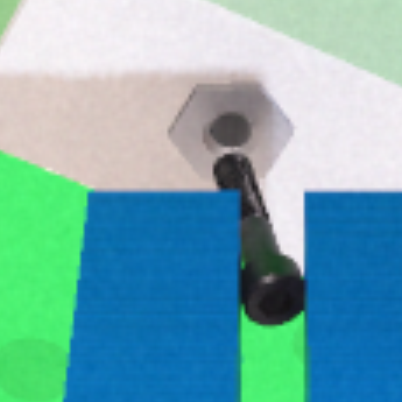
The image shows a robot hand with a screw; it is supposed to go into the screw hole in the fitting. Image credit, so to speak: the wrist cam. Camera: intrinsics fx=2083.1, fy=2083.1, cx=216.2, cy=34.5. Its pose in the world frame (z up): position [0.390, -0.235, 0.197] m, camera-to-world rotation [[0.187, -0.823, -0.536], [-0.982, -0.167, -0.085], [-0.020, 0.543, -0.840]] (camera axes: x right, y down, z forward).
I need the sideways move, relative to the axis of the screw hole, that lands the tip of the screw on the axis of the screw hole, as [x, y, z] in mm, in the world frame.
[1.8, 0.5, 0.0]
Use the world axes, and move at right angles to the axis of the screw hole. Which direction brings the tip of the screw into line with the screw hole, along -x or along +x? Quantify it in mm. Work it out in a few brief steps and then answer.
Move right ≈ -0.1 mm, along [0.17, -0.99, 0.00]
Move to the far side ≈ -1.9 mm, along [-0.99, -0.17, 0.00]
x: -0.1 × 0.17 + -1.9 × -0.99 = 1.9 mm
Answer: 1.9 mm +x
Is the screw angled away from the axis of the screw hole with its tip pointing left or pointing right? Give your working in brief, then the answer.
Tip at x=231, y=167
20 mm back along its center line: x=273, y=292
If it were straight, that would be at x=228, y=296
The difference has a component of 44.3 px right
At about 10.85 px/mm, that's 44.3 / 10.85 = 4.1 mm
Its rear end leans asin(4.1 / 20) = 12° that way, so its tip points left
Answer: left
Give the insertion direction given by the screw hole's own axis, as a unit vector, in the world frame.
[0.00, 0.00, -1.00]
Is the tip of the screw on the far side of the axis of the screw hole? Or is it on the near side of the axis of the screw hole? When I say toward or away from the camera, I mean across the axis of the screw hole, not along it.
far side
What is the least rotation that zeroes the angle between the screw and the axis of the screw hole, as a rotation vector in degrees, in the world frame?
[-11, -3, 0]
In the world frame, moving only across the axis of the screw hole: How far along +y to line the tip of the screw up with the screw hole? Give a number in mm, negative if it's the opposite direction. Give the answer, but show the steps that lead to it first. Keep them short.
Move right ≈ -0.1 mm, along [0.17, -0.99, 0.00]
Move to the far side ≈ -1.9 mm, along [-0.99, -0.17, 0.00]
y: -0.1 × -0.99 + -1.9 × -0.17 = 0.4 mm
Answer: +0.4
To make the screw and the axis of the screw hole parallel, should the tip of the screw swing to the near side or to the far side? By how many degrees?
1° to the near side
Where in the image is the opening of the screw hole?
x=231, y=135
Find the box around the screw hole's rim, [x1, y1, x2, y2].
[210, 118, 252, 152]
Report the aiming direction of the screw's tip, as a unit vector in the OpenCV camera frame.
[-0.19, -0.52, 0.83]
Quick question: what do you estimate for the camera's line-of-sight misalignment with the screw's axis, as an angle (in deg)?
37
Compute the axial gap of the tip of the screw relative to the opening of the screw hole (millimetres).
2.9
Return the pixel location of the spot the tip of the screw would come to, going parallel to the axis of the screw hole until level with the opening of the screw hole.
x=231, y=150
